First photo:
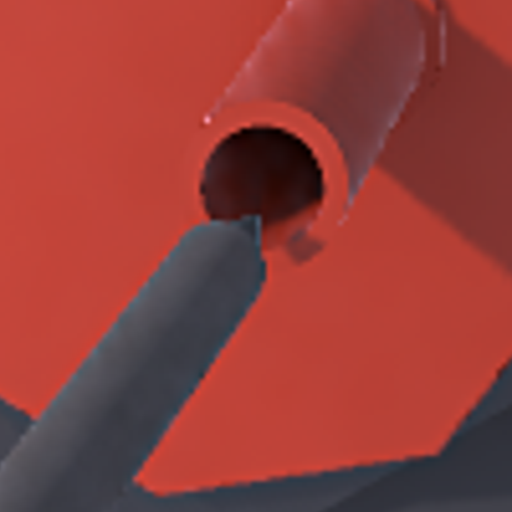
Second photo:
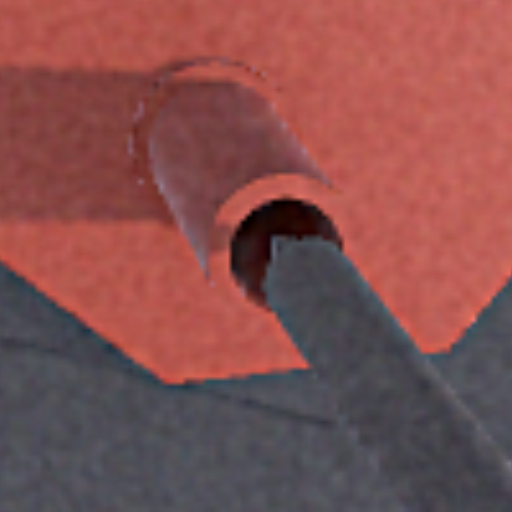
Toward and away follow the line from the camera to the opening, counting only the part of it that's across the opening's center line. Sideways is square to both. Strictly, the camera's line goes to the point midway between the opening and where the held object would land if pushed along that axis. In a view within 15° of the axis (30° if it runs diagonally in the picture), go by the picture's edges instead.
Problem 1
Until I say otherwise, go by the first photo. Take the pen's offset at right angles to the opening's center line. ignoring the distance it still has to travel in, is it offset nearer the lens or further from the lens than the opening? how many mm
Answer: further from the lens, 2.6 mm

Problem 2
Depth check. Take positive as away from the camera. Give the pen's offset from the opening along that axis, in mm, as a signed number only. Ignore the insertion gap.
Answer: +2.6

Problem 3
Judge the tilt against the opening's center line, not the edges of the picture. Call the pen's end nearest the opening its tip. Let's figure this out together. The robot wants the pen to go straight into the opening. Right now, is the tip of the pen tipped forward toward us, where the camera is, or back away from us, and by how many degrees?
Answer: Back away from us, 2 degrees.

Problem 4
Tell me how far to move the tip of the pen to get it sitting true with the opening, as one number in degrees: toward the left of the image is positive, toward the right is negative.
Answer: 2°

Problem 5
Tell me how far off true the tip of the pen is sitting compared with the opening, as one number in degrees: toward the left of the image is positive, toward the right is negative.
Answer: -2°
